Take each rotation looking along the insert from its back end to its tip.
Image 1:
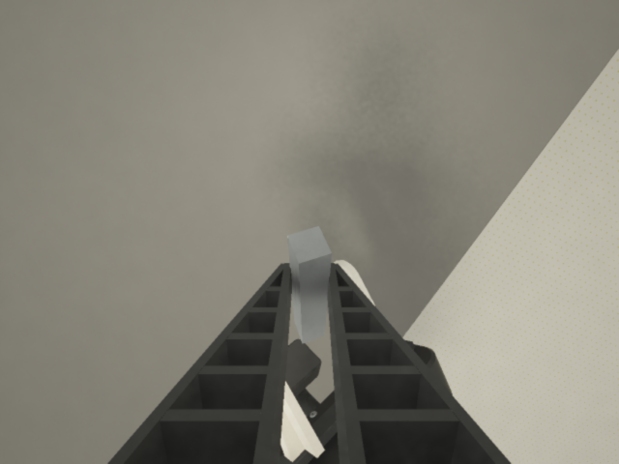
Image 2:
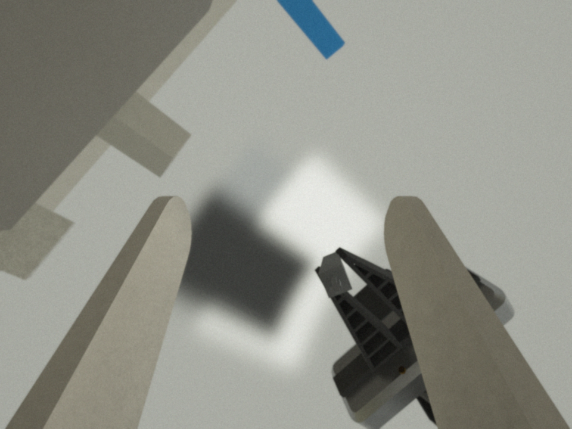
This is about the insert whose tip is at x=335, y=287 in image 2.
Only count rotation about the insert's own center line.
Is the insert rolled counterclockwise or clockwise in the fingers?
Counterclockwise

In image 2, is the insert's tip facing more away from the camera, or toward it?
Toward
